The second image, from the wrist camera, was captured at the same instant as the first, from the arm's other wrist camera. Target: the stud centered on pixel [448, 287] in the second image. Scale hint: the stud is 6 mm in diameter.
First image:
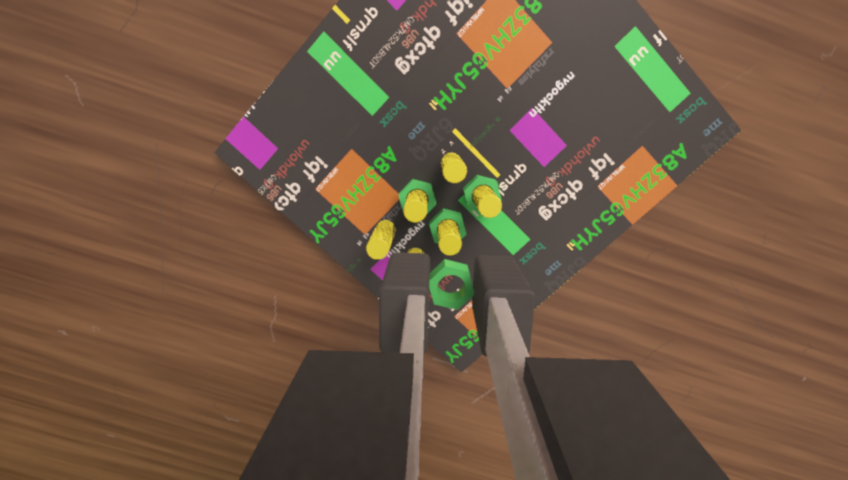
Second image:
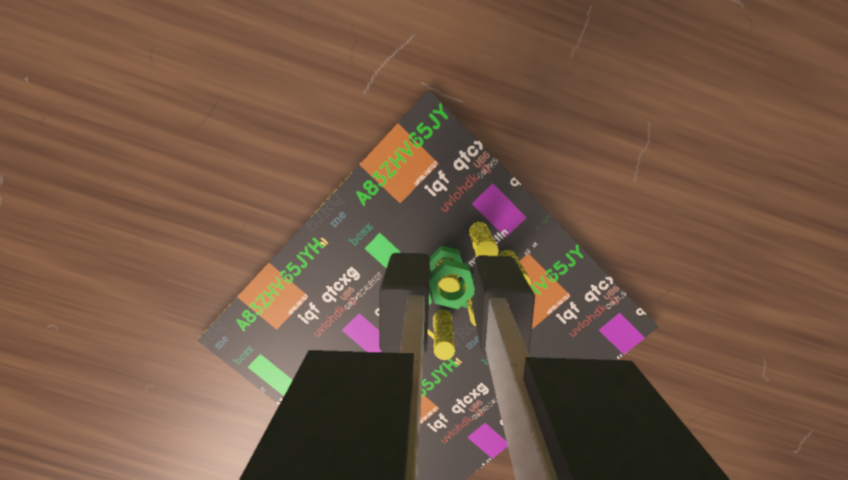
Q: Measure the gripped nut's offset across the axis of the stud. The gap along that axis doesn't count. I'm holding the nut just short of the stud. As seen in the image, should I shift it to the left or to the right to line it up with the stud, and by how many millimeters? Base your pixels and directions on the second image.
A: To the left, 0.8 mm
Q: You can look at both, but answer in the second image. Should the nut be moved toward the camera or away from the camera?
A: away from the camera
